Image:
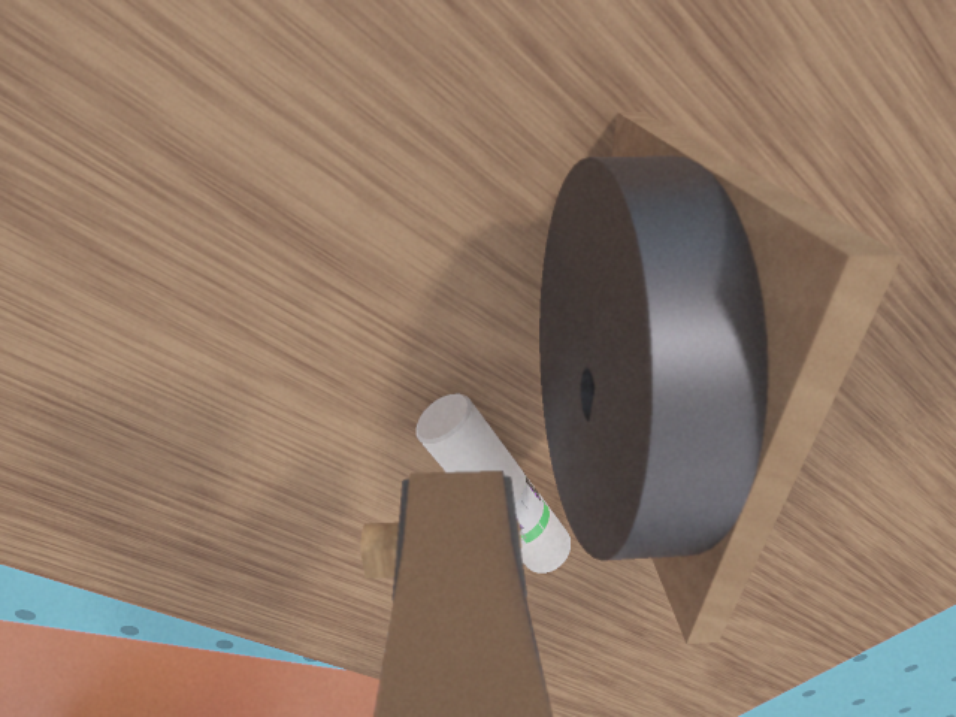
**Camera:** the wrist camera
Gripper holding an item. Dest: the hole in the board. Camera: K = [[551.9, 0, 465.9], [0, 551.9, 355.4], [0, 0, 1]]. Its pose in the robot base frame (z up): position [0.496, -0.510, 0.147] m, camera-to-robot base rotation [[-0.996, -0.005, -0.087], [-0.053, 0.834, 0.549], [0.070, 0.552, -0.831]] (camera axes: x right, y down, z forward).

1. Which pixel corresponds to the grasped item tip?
(519, 546)
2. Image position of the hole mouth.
(587, 395)
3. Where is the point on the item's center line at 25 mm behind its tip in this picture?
(380, 550)
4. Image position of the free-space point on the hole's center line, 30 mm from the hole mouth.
(440, 400)
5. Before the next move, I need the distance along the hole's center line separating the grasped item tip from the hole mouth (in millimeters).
17 mm
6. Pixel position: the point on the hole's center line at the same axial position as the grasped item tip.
(505, 398)
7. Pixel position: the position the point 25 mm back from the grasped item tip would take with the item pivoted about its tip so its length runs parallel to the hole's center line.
(380, 553)
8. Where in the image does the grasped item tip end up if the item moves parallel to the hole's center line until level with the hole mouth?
(609, 541)
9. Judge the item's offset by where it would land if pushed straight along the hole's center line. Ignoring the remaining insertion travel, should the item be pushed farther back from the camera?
Yes.
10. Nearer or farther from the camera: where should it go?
farther
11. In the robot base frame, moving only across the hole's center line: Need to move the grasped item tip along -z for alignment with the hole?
Yes
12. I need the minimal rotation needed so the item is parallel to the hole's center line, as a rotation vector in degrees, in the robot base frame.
[0, -2, -1]
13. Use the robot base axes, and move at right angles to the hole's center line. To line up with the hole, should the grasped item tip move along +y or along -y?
-y
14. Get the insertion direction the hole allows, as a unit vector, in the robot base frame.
[-1.00, -0.04, 0.00]
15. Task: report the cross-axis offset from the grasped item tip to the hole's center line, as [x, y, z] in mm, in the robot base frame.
[0.7, -15.3, -24.0]
